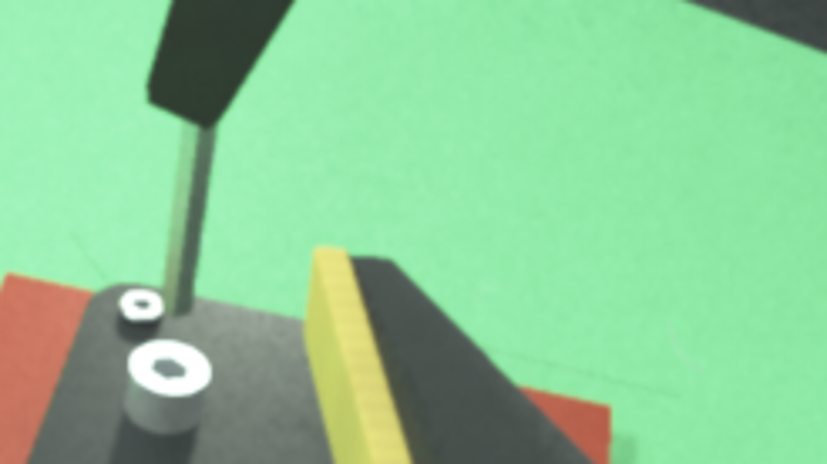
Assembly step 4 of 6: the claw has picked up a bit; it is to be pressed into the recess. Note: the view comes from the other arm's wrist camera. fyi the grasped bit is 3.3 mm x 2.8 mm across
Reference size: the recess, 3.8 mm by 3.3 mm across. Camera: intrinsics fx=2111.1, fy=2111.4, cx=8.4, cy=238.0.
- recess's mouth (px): (169, 367)
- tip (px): (176, 304)
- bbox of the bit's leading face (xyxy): [159, 290, 194, 319]
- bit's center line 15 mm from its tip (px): (190, 204)
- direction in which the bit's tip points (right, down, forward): [-0.01, 0.58, 0.82]
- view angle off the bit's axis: 34°
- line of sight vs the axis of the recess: 51°
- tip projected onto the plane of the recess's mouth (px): (163, 388)

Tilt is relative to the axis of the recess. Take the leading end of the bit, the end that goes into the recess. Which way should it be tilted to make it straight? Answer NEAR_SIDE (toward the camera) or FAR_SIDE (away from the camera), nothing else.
NEAR_SIDE

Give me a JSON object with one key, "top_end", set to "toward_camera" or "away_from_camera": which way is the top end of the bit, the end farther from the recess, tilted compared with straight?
{"top_end": "toward_camera"}

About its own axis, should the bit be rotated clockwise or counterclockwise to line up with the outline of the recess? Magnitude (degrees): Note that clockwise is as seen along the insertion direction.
Hard to tell from this view: probably between 5° clockwise and 31° counterclockwise. I'd look again from closer, or from another side.

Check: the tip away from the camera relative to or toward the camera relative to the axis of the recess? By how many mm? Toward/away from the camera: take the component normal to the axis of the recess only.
3.1 mm toward

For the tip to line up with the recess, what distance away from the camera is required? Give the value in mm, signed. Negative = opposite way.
3.1
